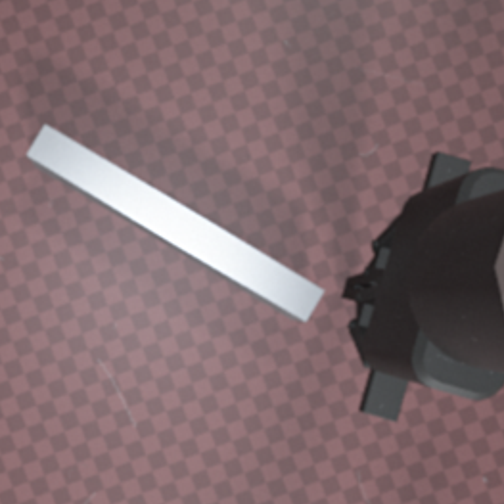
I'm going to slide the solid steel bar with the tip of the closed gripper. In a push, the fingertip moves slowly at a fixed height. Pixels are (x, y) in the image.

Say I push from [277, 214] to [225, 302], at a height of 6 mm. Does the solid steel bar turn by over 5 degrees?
Yes.
